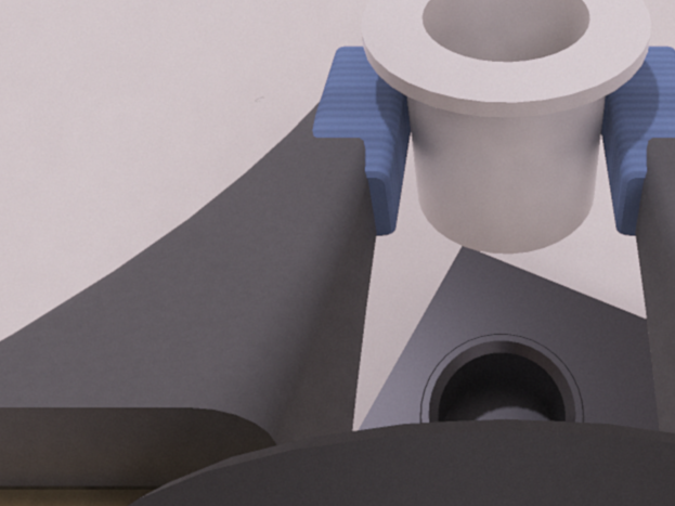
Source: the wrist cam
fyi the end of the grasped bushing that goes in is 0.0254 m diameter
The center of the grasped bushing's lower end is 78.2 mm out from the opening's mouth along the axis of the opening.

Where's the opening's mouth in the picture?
(502, 409)

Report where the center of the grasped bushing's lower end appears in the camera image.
(506, 185)

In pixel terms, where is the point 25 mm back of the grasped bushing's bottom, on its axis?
(506, 39)

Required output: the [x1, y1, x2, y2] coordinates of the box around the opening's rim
[438, 348, 566, 478]

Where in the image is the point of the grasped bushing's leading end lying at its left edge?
(418, 181)

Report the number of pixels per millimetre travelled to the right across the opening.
4.5

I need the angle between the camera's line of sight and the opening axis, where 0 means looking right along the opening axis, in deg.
21°

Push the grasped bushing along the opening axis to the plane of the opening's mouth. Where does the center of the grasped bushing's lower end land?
(489, 399)

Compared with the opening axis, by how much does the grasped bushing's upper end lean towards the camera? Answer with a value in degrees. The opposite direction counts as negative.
-8

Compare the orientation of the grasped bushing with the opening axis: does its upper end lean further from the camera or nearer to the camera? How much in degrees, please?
further, 8°

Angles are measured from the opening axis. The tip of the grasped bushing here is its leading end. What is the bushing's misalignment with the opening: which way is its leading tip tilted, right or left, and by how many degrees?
Right, 3 degrees

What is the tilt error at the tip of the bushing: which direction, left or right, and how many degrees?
Right, 3°

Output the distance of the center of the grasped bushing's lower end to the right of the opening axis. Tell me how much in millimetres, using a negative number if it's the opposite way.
-3.0

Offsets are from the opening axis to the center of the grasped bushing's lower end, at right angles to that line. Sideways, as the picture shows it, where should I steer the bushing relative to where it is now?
Further right

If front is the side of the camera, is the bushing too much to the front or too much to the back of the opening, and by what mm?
Too much to the back, 2.0 mm.

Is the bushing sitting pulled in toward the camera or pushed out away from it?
Pushed out away from the camera, 2.0 mm.
